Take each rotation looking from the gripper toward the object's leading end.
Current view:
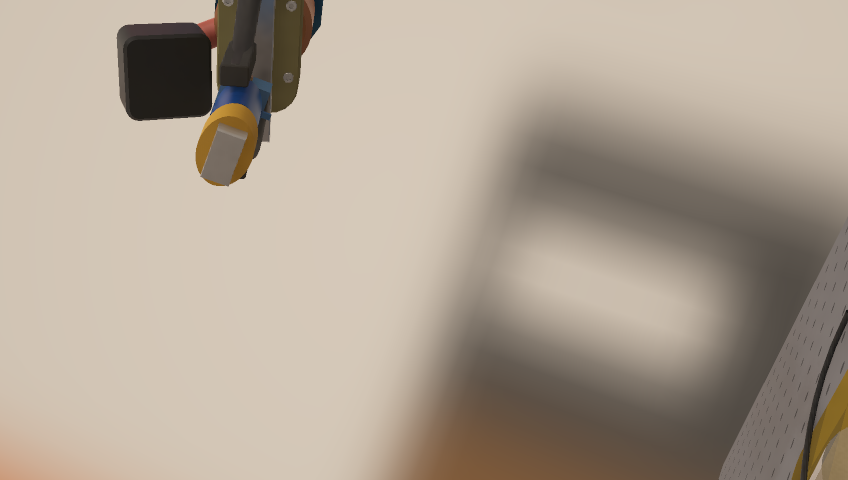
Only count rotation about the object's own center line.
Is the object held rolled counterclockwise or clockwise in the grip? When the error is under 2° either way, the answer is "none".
Counterclockwise
